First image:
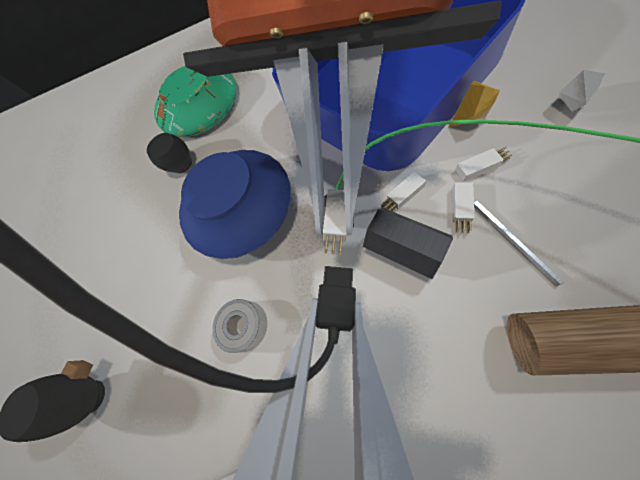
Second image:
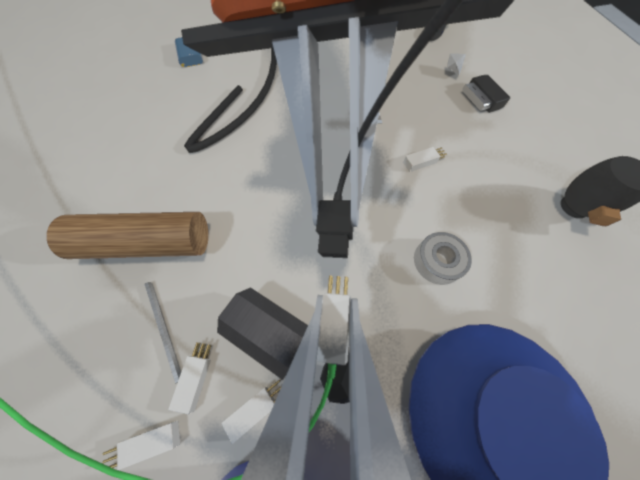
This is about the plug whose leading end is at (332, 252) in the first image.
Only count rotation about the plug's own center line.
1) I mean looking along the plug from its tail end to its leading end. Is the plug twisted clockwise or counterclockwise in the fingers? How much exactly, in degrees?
11° counterclockwise
